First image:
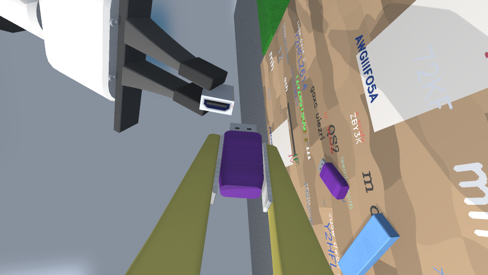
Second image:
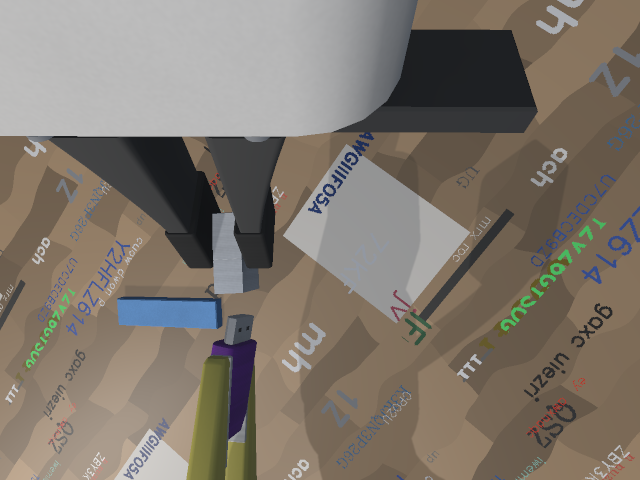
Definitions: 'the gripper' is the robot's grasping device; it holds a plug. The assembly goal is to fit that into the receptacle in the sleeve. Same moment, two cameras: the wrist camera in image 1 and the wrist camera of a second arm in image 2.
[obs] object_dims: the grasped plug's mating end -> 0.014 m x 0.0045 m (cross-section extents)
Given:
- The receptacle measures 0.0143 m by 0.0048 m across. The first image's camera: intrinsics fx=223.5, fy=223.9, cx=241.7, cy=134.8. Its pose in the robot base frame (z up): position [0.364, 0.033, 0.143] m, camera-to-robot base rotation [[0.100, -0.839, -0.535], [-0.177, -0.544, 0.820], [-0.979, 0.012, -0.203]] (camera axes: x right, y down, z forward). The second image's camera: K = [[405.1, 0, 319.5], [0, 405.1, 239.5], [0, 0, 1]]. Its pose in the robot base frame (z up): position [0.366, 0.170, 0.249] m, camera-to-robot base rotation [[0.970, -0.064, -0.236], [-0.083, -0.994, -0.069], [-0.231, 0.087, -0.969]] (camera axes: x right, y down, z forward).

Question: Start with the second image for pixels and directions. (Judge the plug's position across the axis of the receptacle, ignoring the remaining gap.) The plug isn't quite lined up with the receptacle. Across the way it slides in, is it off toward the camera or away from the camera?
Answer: away

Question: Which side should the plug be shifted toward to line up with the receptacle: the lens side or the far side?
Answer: the lens side

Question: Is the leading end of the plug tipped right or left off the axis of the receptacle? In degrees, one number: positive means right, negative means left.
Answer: +11

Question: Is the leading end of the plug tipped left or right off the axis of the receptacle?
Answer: right

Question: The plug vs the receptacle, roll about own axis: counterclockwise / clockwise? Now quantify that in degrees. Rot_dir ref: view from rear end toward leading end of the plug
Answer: counterclockwise, 9°

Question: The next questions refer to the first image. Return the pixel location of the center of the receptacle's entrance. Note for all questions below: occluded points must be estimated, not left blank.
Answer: (216, 105)

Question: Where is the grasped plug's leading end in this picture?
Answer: (243, 126)

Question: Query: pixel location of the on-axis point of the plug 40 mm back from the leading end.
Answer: (240, 190)

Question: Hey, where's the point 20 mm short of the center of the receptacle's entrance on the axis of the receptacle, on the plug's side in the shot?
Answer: (214, 123)

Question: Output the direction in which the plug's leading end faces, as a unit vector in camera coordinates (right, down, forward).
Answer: [0.03, -0.68, 0.73]

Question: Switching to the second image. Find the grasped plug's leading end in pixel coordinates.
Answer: (240, 315)

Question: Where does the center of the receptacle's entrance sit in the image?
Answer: (238, 291)

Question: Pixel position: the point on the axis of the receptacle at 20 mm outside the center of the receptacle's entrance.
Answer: (241, 355)

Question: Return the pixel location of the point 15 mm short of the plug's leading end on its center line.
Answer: (233, 358)

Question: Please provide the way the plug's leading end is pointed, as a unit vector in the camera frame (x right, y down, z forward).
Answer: [0.14, -0.99, 0.07]

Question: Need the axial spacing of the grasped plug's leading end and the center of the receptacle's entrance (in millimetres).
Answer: 10 mm

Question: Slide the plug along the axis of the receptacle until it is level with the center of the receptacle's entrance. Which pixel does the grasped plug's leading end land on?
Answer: (238, 288)

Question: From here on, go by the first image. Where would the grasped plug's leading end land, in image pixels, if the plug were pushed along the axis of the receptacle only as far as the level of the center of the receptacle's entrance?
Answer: (242, 118)

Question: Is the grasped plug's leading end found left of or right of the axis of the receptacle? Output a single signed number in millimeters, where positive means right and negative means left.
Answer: +14

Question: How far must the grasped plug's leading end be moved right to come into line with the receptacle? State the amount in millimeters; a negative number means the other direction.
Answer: -14
